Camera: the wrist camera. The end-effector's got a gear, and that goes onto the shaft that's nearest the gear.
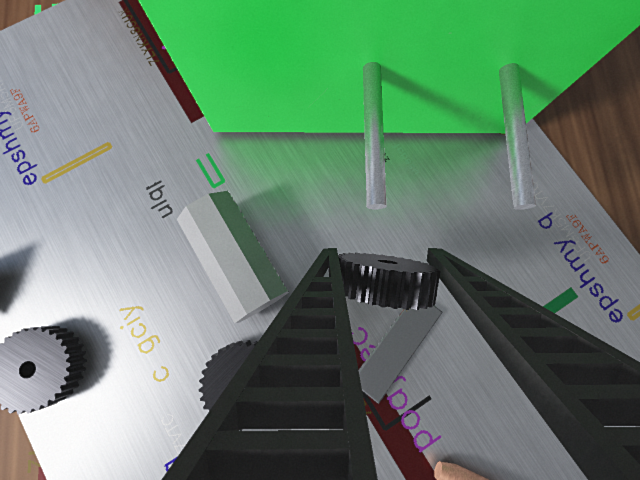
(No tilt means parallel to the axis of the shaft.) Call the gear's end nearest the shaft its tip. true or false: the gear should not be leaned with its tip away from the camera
false

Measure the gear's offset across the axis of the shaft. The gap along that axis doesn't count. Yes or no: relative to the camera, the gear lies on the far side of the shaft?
Yes

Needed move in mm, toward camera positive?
5.5 mm

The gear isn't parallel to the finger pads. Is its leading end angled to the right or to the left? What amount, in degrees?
6.3° right

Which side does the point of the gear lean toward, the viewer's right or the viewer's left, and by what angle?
The viewer's right, 9.4°

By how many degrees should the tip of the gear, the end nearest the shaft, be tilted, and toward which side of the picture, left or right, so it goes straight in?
9.4° to the left

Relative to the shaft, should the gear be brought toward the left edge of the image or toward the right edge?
It should be brought toward the left edge.
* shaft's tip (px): (376, 206)
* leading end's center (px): (387, 261)
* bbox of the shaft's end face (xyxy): [366, 203, 386, 209]
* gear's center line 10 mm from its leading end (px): (384, 288)
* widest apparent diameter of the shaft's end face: 20 px
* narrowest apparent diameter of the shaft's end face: 5 px
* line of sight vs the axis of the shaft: 74.1°
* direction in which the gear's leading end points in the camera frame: [0.11, -0.99, -0.11]
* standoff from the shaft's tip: 19.0 mm
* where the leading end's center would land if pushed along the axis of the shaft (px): (385, 210)
